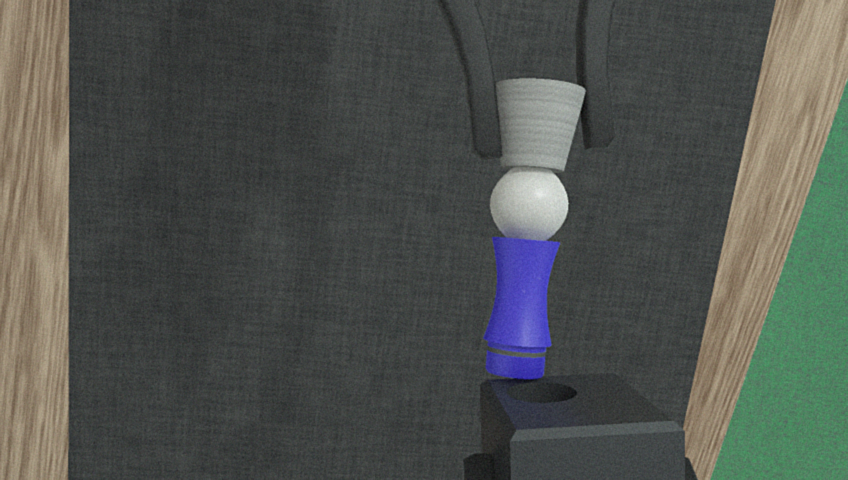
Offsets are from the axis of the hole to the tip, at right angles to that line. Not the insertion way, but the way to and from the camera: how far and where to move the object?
11 mm closer to the camera

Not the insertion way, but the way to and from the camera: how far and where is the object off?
11 mm too far from the camera

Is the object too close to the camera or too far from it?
Too far

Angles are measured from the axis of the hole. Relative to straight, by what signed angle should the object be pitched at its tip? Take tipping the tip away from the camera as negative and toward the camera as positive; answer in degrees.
-6°

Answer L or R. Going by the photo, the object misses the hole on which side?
L

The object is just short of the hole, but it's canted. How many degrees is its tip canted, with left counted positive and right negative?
+6°
